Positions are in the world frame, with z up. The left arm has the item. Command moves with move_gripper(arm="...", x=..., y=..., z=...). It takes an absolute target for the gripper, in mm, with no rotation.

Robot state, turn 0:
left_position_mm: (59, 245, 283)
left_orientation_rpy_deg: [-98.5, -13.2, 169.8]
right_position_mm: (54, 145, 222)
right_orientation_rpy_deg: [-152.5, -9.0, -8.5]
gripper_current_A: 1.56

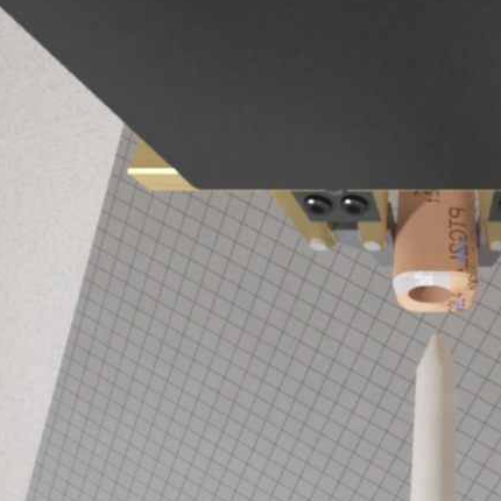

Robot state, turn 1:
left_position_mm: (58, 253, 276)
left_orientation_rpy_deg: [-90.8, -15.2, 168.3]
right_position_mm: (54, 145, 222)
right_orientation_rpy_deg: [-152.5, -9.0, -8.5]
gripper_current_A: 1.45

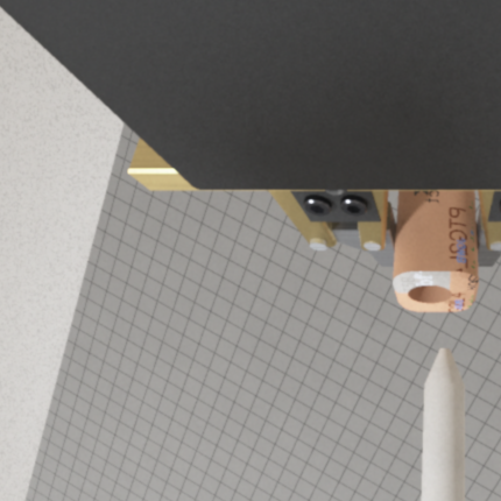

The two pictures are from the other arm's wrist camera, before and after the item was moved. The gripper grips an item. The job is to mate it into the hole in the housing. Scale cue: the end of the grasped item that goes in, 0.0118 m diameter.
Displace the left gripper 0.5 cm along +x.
move_gripper(arm="left", x=63, y=253, z=276)
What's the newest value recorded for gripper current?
1.45 A
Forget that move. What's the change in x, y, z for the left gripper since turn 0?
(-1, 8, -7)
